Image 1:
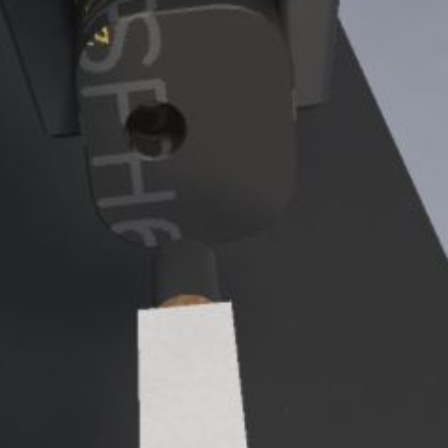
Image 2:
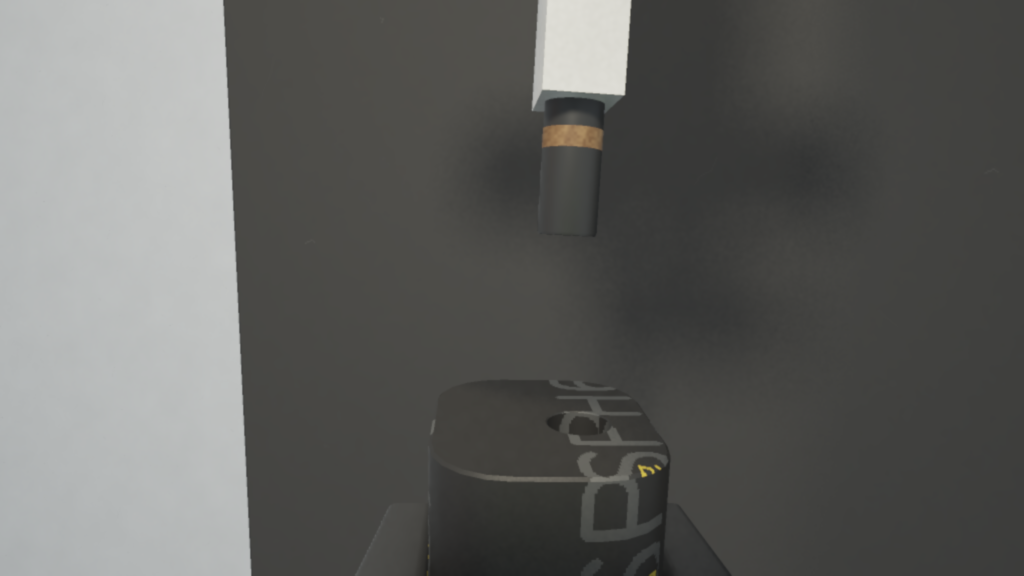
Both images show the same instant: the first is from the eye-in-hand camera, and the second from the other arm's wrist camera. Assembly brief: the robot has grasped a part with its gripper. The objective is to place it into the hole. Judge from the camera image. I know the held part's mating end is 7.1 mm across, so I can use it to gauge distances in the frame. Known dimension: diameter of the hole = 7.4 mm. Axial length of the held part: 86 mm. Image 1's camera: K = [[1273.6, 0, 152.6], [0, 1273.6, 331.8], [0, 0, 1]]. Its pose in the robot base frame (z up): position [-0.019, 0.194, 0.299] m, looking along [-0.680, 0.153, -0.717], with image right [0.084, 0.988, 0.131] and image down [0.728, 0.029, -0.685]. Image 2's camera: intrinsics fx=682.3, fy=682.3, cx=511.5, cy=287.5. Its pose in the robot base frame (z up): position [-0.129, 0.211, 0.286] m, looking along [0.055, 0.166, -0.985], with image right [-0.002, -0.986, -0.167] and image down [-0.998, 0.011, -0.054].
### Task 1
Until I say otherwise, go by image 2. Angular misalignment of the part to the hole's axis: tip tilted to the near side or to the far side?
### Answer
Near side
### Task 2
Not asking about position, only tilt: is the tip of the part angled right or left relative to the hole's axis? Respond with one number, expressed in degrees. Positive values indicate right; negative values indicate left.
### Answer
-1
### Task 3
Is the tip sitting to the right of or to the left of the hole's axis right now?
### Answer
Left
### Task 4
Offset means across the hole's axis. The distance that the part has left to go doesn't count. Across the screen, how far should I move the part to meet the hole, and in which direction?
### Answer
2.4 mm to the right
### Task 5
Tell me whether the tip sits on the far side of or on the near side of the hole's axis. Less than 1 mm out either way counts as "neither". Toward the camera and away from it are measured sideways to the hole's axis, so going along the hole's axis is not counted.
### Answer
Far side
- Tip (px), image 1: [183, 263]
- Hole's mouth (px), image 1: [155, 130]
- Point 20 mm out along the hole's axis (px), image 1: [164, 211]
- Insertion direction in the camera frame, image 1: [-0.04, -0.56, 0.83]
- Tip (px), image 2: [566, 235]
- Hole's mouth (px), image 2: [578, 422]
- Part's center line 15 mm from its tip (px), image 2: [574, 107]
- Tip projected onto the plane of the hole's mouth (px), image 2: [559, 404]
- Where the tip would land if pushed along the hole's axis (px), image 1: [172, 174]
